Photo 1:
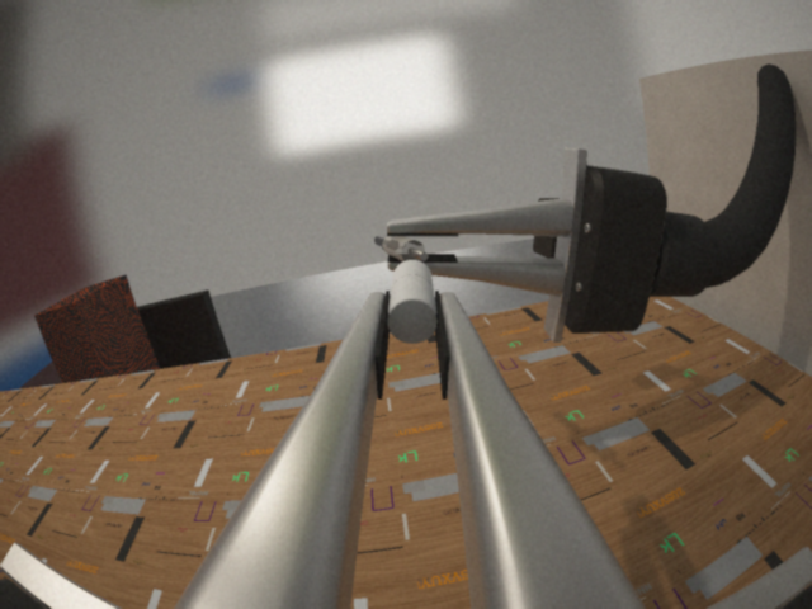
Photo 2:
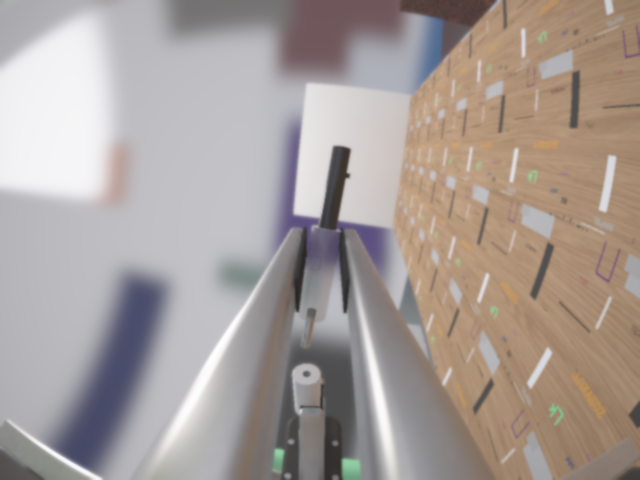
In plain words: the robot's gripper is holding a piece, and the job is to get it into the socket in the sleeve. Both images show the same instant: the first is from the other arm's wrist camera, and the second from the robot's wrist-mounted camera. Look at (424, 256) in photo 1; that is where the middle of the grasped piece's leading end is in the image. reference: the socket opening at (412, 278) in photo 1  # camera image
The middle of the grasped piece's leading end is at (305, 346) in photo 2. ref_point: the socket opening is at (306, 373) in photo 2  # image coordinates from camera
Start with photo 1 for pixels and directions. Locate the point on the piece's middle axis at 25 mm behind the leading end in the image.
(407, 250)
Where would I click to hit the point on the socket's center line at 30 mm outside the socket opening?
(412, 254)
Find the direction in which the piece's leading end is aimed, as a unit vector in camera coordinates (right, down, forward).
[0.30, 0.25, -0.92]
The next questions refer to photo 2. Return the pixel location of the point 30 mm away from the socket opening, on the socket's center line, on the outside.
(306, 333)
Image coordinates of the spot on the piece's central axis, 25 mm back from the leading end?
(315, 293)
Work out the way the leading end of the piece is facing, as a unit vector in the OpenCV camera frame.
[-0.18, 0.98, 0.13]
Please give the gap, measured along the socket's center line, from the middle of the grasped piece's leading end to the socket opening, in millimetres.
27 mm
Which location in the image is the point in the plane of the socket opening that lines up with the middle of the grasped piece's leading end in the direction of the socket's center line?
(305, 381)
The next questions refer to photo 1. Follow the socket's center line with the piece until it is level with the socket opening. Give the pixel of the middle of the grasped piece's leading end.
(426, 277)
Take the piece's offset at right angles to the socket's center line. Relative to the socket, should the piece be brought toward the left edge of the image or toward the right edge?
It should be brought toward the left edge.
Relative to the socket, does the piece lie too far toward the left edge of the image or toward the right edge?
It lies too far toward the right edge.
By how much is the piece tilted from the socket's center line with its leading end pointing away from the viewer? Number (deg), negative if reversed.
-8
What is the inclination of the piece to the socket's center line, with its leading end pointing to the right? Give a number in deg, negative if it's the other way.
19
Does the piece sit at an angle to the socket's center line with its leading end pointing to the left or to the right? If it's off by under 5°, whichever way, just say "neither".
right
